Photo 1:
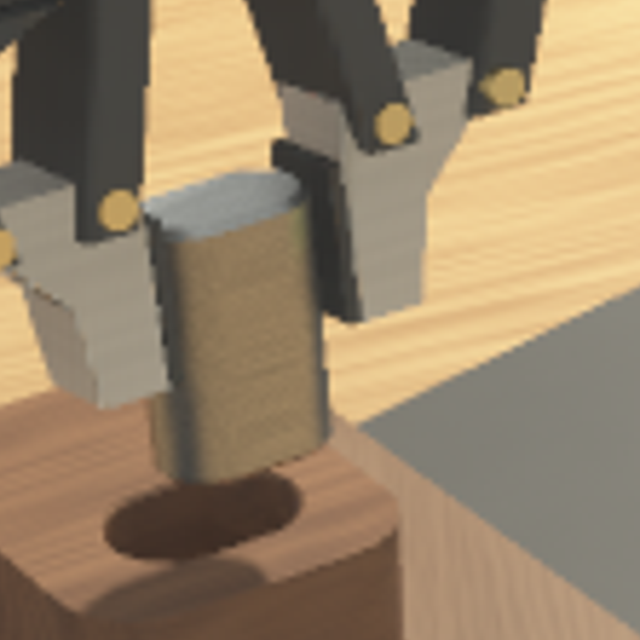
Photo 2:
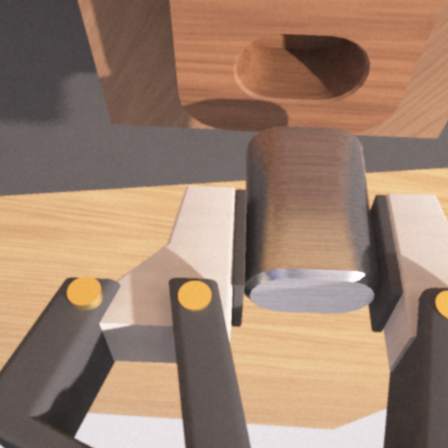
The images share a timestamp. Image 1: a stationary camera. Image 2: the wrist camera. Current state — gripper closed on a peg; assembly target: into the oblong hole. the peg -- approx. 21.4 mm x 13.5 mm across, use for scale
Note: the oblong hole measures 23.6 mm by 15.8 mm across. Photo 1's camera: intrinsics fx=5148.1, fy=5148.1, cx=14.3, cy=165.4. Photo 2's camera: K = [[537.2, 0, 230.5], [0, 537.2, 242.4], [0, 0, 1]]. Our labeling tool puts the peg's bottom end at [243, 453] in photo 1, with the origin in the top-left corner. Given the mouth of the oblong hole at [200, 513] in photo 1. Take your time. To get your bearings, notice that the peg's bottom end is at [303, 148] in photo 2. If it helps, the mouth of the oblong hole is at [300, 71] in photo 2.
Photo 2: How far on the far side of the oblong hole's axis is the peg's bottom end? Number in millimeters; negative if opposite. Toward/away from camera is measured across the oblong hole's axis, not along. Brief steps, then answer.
Photo 2: leading end at [303, 148], oblong hole at [300, 71]
Photo 1: leading end at [243, 453], oblong hole at [200, 513]
Let g be the gap along the axis, d the offset away from photo 2's camera, and s the offset to the right in photo 2
s ≈ 0.1 mm
In photo 2 it looks 13.8 mm out along the axis: 0.71 g + 0.7 d = 13.8
In photo 1 it looks 6.5 mm out along the axis: 0.86 g - 0.39 d + 0.31 s = 6.5
Solving: g = 11.3 mm, d = 8.3 mm
So: 8.3

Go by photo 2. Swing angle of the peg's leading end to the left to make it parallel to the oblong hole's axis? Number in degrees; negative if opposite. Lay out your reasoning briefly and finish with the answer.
Leading end at [303, 148]
30 mm back along its center line: [311, 291]
If it were straight, that would be at [308, 299]
The difference has a component of 3.4 px to the right
At about 6.35 px/mm, that's 3.4 / 6.35 = 0.5 mm
Its back end leans asin(0.5 / 30) = 1° that way, so its leading end points to the left
So: -1

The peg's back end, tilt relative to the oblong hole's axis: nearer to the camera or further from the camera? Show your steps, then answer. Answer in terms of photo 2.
If it were straight, the peg would be seen about 53° from end-on
It's seen about 48° from end-on
Its back end leans 53 - 48 = 5° nearer to the camera, so its leading end points further from the camera
So: Nearer
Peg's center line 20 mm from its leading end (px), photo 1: [226, 289]
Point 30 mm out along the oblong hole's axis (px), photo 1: [187, 280]
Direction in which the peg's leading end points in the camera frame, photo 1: [0.11, 0.93, 0.36]
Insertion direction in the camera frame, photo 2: [0.04, -0.89, 0.46]
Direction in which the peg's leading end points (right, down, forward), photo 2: [0.03, -0.84, 0.54]
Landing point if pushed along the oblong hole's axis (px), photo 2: [302, 102]
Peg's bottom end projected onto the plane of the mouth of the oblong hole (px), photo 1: [248, 540]
